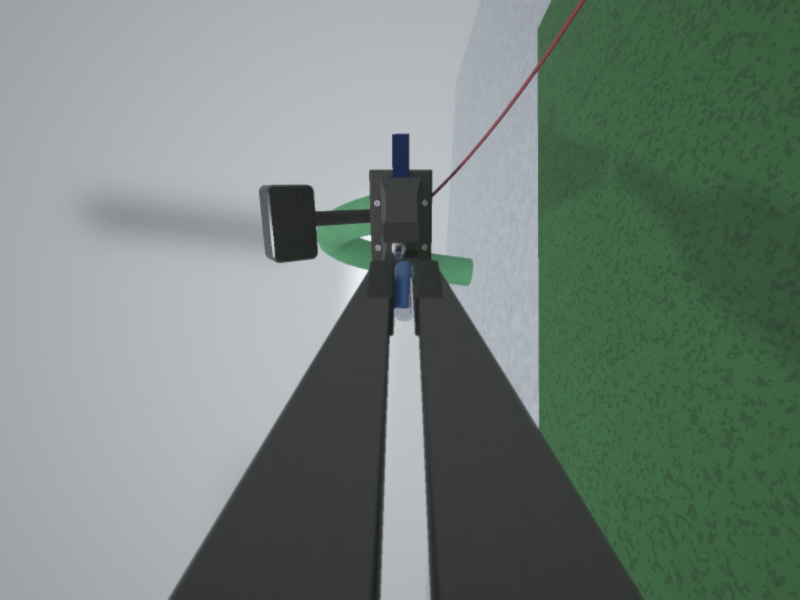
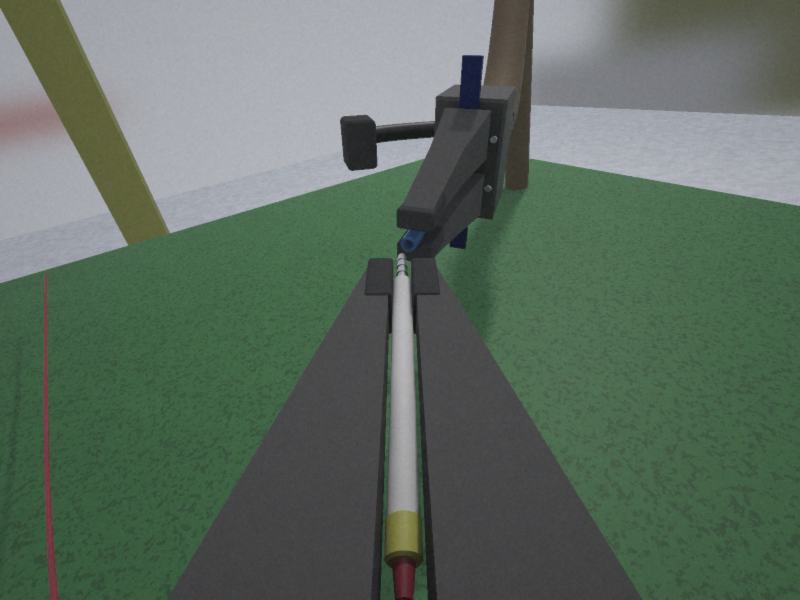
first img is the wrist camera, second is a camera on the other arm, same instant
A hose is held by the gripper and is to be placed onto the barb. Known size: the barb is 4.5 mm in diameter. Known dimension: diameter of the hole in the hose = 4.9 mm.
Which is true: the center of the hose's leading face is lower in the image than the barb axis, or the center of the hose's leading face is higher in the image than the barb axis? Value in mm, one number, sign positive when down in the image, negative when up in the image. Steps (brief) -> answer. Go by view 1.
Leading end at (404, 268), barb at (398, 255)
Gap along the axis ≈ 15.7 mm
Pushed straight on, it lands at (403, 261)
Its miss has a component of 6.1 px down in the image
Scale that way ≈ 2.2 px/mm
Offset = 6.1 / 2.2 = 2.8 mm
Answer: 2.8

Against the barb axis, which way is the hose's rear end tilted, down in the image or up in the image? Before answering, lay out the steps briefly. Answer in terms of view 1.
Leading end at (404, 268)
30 mm back along its center line: (404, 310)
If it were straight, that would be at (404, 285)
The difference has a component of 26.1 px down in the image
At about 2.76 px/mm, that's 26.1 / 2.76 = 9.5 mm
Its rear end leans asin(9.5 / 30) = 18° that way, so its leading end points up in the image
Answer: Down
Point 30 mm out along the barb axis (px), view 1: (398, 268)
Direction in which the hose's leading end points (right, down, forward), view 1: [0.00, -0.56, 0.83]
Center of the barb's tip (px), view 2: (402, 257)
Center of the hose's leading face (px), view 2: (408, 244)
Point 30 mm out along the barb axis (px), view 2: (401, 227)
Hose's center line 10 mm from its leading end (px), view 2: (414, 235)
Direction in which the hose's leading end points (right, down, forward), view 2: [-0.31, 0.55, -0.78]
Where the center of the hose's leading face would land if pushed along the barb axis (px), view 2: (408, 261)

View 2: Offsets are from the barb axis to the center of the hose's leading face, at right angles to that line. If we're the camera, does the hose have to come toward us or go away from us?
toward us
